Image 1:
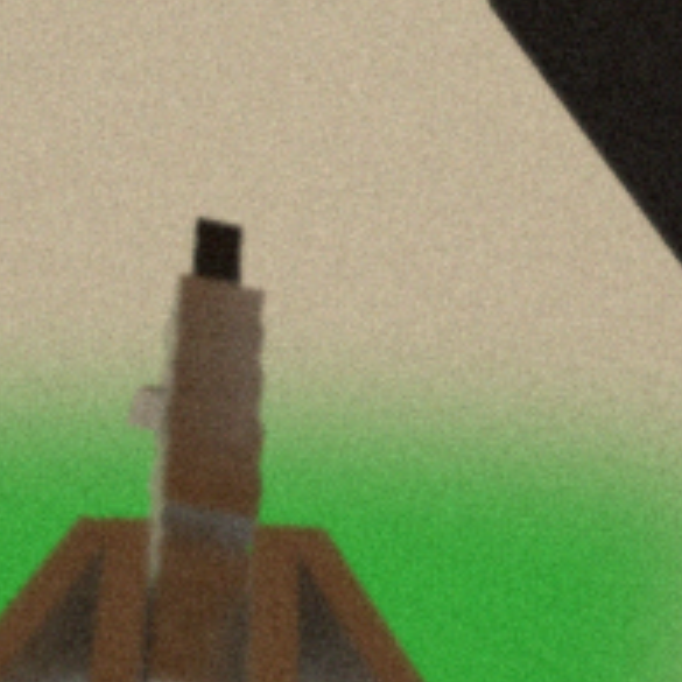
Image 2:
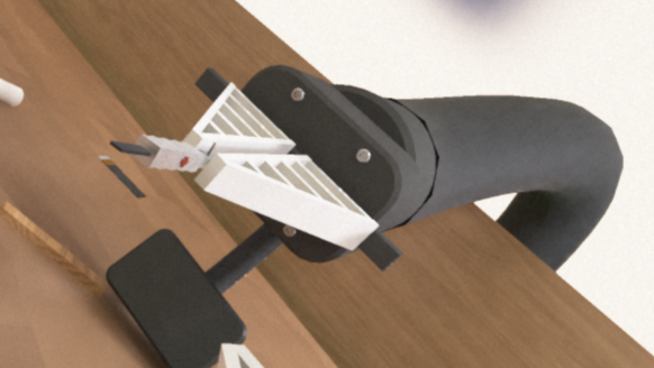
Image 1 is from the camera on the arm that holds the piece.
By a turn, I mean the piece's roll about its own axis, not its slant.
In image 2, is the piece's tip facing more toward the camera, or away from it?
toward
